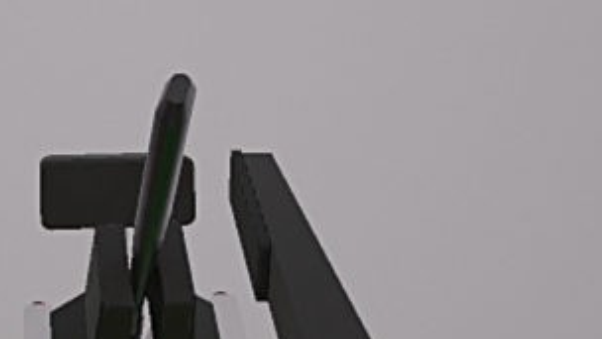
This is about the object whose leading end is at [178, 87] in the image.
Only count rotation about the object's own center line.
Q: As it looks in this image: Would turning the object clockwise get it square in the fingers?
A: No
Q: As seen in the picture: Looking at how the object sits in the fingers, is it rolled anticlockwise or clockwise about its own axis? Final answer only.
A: Clockwise
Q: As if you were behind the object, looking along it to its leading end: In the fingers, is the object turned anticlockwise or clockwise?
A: Anticlockwise
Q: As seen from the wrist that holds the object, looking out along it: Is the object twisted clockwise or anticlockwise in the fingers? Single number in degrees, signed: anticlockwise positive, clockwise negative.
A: 23
